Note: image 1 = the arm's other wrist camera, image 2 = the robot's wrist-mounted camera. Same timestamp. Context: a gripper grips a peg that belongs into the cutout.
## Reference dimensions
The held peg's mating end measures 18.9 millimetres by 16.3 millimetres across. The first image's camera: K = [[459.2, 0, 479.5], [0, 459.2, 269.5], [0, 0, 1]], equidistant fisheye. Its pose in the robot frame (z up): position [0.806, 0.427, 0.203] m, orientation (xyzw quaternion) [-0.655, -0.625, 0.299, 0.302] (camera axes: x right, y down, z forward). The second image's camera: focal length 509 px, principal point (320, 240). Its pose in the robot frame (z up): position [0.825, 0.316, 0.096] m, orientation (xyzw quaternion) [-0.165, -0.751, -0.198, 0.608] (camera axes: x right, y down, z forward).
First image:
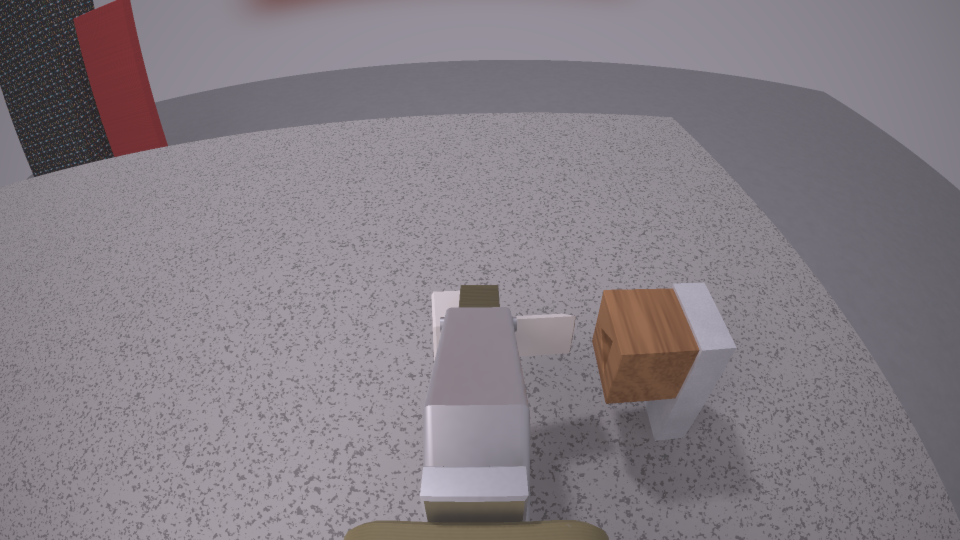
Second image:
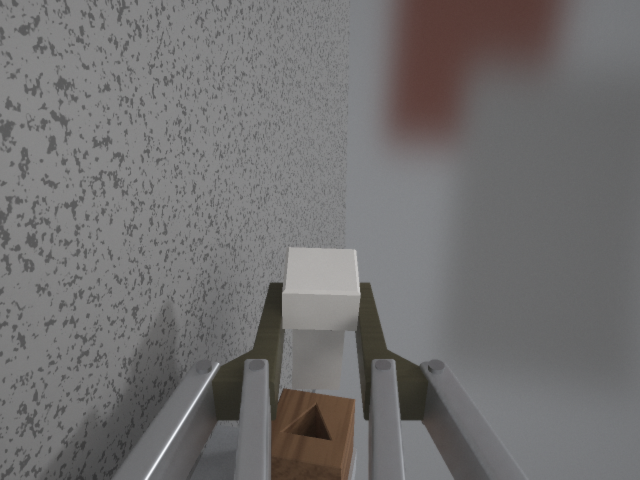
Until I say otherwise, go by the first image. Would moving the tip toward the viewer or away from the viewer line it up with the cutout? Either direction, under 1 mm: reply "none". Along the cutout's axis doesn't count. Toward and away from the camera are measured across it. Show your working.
The first image: tip at (569, 327), cutout at (604, 347)
The second image: tip at (315, 379), cutout at (309, 424)
Let g be the gap along the axis, d the offset away from the first image's camera, and s the offset downward in the first image
s ≈ -8.7 mm
In the first image it looks 14.6 mm out along the axis: 0.97 g + 0.26 d + 0.01 s = 14.6
In the second image it looks 2.7 mm across the axis (right is positive): -0.57 d - 0.82 s = 2.7
Solving: g = 13.1 mm, d = 7.8 mm
Answer: Toward
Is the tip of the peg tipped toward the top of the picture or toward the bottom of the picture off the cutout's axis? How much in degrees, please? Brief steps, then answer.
Tip at (569, 327)
50 mm back along its center line: (450, 333)
If it were straight, that would be at (450, 329)
The difference has a component of 4.7 px toward the bottom of the picture
At about 2.43 px/mm, that's 4.7 / 2.43 = 1.9 mm
Its tail end leans asin(1.9 / 50) = 2° that way, so its tip points toward the top of the picture
Answer: 2° up
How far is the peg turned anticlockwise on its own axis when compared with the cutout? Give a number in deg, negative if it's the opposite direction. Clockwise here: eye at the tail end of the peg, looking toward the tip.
12
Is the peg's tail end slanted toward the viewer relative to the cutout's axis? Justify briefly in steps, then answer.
If it were straight, the peg would be seen about 79° from end-on
It's seen about 73° from end-on
Its tail end leans 79 - 73 = 6° toward the viewer, so its tip points away from the viewer
Answer: Yes
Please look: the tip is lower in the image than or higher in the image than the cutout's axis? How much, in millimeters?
8.7 mm higher
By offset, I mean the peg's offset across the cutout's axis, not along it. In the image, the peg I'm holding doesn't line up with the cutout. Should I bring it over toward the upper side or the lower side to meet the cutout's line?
lower
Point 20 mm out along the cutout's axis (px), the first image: (557, 348)
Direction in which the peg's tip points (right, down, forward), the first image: [0.99, -0.03, 0.12]
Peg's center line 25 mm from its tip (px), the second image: (318, 335)
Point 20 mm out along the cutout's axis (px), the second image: (309, 386)
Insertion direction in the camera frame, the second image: [0.00, 0.88, 0.47]
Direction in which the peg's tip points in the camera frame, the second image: [-0.04, 0.82, 0.57]
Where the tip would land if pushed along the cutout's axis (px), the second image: (315, 403)
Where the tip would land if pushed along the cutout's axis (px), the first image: (599, 326)
